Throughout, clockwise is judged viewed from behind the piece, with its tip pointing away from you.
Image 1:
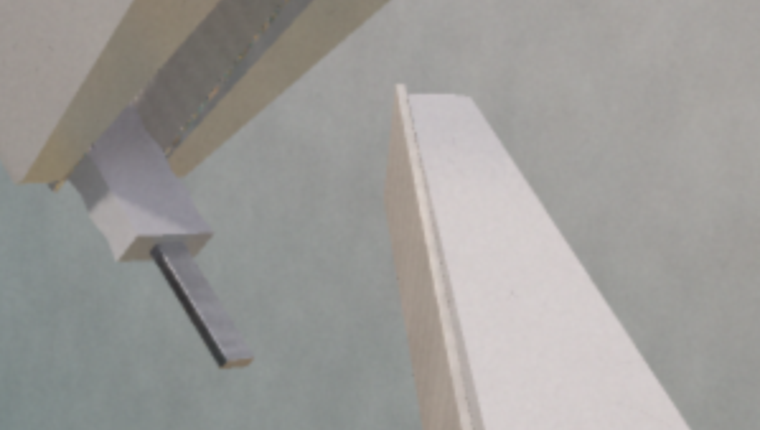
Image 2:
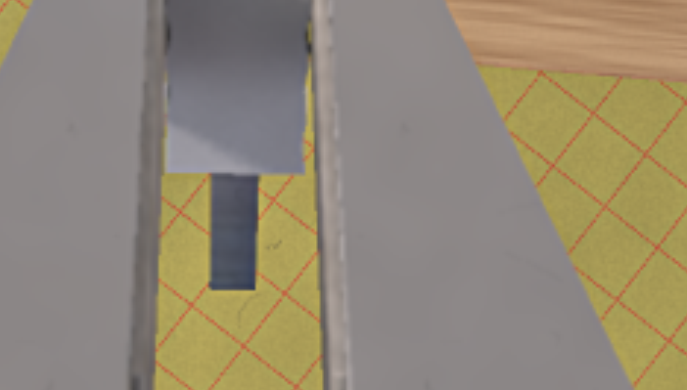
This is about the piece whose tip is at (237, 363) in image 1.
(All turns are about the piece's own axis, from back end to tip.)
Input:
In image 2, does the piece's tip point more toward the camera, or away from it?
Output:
Away

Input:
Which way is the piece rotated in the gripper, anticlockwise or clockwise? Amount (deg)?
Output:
0 degrees

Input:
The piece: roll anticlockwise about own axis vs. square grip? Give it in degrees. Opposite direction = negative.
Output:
0
